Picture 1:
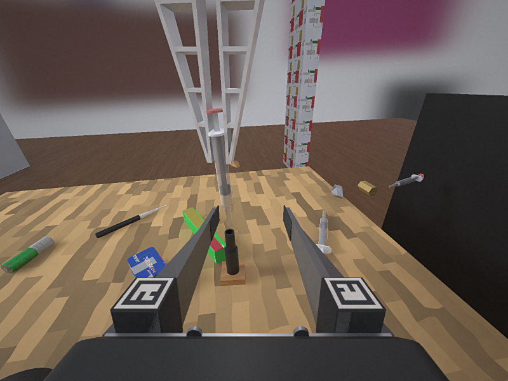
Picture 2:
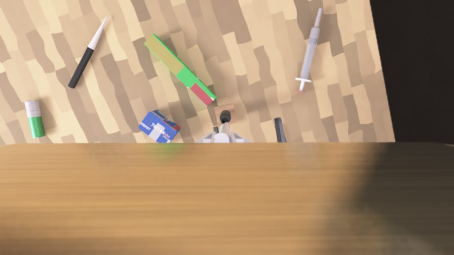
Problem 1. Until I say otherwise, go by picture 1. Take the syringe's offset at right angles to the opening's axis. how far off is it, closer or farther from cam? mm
closer, 3 mm
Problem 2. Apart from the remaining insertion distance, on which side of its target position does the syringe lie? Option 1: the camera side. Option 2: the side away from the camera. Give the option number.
1
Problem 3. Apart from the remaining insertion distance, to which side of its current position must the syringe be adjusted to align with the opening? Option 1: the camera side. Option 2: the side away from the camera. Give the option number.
2
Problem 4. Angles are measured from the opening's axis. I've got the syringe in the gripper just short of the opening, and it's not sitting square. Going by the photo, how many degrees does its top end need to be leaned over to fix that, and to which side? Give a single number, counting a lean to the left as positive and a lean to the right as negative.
-2°
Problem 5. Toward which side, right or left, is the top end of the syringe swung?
left
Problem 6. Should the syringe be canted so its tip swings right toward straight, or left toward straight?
Left
